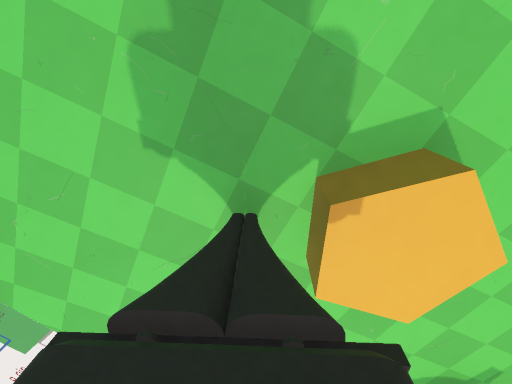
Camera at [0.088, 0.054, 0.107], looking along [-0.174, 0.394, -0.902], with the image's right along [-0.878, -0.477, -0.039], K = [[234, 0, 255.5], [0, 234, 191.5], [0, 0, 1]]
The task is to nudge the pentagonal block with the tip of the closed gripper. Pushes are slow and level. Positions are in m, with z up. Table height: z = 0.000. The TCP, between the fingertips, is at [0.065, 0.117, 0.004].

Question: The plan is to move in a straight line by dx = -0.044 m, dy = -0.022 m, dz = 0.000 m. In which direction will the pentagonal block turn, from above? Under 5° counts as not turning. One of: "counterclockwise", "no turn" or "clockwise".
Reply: no turn

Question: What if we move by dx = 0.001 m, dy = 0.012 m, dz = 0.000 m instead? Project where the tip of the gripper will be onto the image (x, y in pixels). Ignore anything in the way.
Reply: [233, 236]
